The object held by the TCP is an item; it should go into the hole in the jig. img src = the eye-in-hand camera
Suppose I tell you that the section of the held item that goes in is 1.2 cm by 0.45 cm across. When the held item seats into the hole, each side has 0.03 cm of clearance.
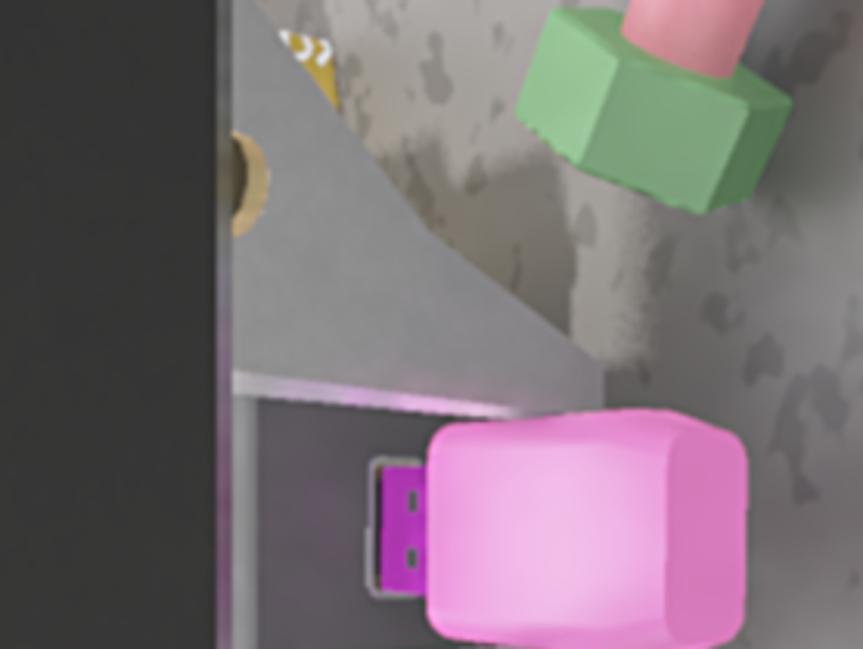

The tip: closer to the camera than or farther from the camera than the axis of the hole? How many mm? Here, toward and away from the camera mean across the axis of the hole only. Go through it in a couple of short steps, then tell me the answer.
Tip at (401, 529), hole at (397, 527)
Gap along the axis ≈ 3.6 mm
Pushed straight in, it lands at (383, 528)
Its miss has a component of 14.0 px closer to the camera
Scale that way ≈ 8.76 px/mm
Offset = 14.0 / 8.76 = 1.6 mm
Answer: closer, 1.6 mm

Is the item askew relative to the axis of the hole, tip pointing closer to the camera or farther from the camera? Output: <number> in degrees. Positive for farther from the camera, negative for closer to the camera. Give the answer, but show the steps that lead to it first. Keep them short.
Tip at (401, 529)
30 mm back along its center line: (597, 534)
If it were straight, that would be at (593, 532)
The difference has a component of 4.2 px farther from the camera
At about 9.87 px/mm, that's 4.2 / 9.87 = 0.4 mm
Its tail end leans asin(0.4 / 30) = 1° that way, so its tip points closer to the camera
Answer: -1

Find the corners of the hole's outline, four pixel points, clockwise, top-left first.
(374, 463), (419, 464), (418, 590), (374, 591)

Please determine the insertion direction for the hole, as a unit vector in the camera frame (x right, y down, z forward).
[-0.58, -0.03, 0.81]

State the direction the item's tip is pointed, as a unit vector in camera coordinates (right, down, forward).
[-0.59, -0.03, 0.80]

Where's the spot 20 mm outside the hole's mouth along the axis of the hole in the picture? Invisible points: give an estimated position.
(512, 529)
